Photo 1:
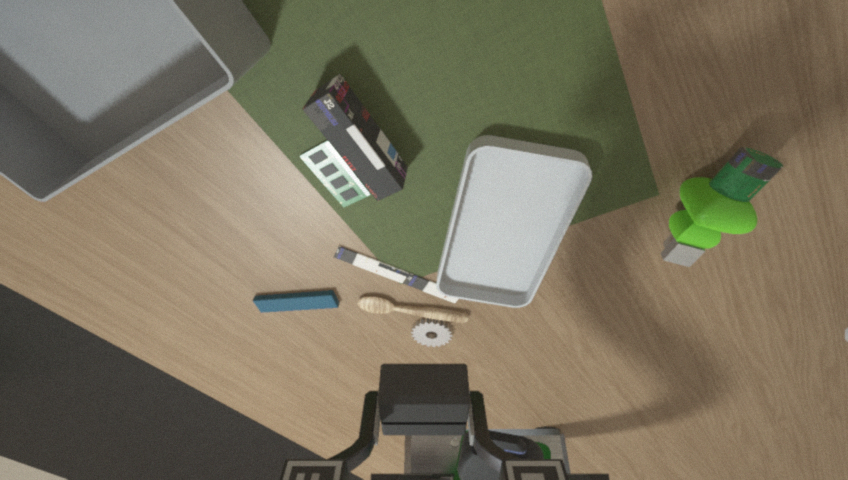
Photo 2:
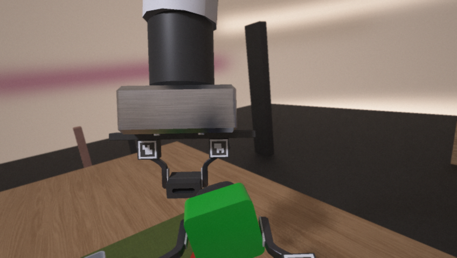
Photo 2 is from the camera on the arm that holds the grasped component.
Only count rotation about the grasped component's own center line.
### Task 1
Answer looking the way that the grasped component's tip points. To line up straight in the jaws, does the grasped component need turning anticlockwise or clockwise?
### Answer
clockwise
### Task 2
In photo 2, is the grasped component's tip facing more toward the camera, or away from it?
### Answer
away
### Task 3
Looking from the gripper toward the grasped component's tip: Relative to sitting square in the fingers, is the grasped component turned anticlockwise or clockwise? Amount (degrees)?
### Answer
anticlockwise, 14.0 degrees
